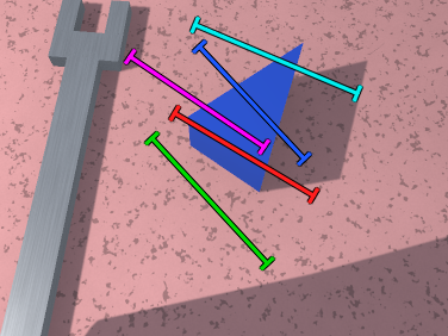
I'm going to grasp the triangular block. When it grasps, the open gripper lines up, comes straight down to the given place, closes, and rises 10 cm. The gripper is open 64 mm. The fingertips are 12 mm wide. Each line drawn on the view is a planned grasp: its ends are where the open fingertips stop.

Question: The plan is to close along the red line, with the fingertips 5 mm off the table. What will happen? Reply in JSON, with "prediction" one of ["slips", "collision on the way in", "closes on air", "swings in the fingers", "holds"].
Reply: {"prediction": "holds"}
